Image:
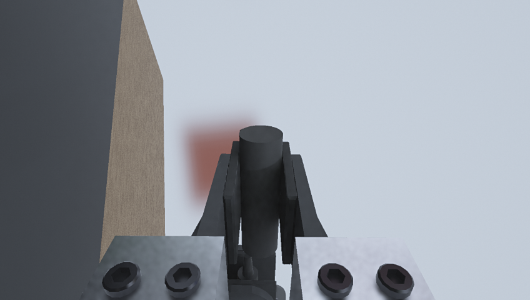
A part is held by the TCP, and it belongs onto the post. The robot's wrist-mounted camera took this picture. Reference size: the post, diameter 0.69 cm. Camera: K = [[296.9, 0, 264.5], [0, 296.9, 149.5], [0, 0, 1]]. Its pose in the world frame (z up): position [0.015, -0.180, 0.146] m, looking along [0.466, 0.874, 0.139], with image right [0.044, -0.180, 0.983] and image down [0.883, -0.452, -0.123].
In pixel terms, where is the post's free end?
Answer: (247, 255)
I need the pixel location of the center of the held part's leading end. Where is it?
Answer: (259, 245)
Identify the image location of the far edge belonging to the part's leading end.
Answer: (259, 232)
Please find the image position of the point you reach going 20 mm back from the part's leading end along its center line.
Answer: (260, 186)
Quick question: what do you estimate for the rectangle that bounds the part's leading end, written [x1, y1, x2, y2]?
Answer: [241, 232, 277, 259]
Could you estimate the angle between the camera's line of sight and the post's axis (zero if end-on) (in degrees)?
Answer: 43
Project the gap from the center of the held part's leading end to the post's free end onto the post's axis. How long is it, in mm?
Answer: 4 mm
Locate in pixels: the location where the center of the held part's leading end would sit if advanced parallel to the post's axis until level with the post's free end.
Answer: (259, 256)
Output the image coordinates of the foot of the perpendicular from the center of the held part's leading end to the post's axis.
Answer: (247, 244)
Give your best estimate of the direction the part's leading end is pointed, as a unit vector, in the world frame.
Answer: [1.00, -0.01, -0.06]
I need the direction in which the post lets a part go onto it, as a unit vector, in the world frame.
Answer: [1.00, 0.00, -0.06]
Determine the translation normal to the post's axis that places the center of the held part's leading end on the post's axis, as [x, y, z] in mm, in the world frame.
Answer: [-0.2, 0.9, -3.3]
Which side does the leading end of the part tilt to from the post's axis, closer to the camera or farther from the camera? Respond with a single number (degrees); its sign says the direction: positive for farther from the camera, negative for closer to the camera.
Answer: 0
